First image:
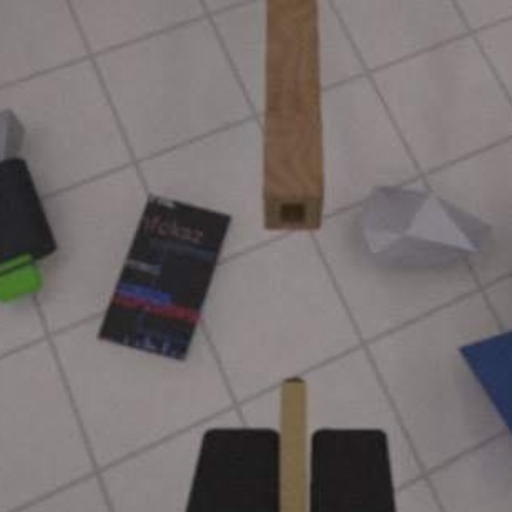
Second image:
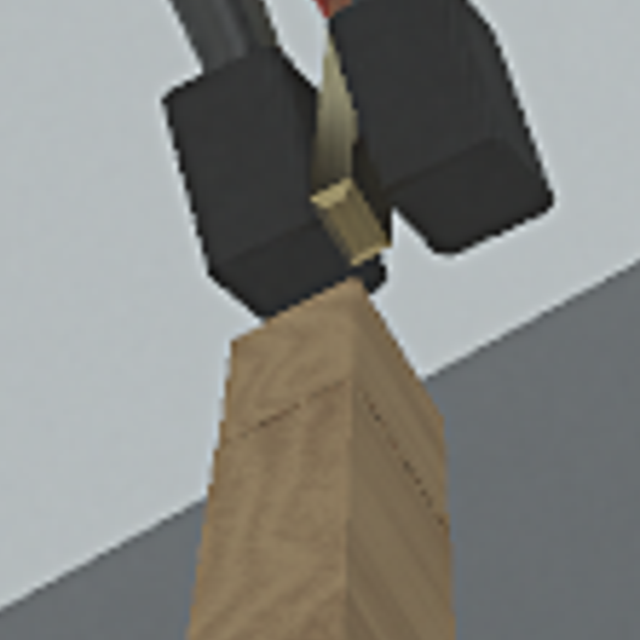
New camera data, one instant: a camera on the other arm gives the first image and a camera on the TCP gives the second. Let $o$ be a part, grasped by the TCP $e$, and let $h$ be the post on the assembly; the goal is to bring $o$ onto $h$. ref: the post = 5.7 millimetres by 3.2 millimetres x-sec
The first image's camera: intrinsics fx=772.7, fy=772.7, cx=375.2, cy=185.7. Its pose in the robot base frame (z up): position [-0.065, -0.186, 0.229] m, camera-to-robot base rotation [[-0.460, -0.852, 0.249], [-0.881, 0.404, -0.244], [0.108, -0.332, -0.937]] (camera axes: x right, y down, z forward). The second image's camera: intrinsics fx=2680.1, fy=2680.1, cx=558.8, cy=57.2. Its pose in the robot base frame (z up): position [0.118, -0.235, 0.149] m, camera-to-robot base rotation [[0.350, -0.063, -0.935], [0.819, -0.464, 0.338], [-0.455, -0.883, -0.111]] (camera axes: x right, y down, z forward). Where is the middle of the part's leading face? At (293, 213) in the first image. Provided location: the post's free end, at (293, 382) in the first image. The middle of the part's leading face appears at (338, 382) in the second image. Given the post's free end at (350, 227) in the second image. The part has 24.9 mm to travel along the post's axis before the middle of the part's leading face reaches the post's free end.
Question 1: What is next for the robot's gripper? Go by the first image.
It's lined up and straight, so push it straight on.
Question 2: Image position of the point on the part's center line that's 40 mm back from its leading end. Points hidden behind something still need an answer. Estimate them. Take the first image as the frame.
(291, 9)
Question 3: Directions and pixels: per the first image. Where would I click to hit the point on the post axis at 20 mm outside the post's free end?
(293, 244)
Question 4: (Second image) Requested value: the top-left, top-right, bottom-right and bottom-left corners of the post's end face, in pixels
(324, 207), (345, 197), (375, 246), (354, 257)
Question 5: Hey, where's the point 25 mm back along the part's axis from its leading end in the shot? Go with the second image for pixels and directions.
(328, 596)
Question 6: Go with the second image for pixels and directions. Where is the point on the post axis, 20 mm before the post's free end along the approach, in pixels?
(342, 350)
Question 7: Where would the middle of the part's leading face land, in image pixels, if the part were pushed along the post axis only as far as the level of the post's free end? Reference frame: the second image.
(348, 225)
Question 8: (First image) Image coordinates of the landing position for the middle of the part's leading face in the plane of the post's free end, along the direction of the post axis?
(293, 382)
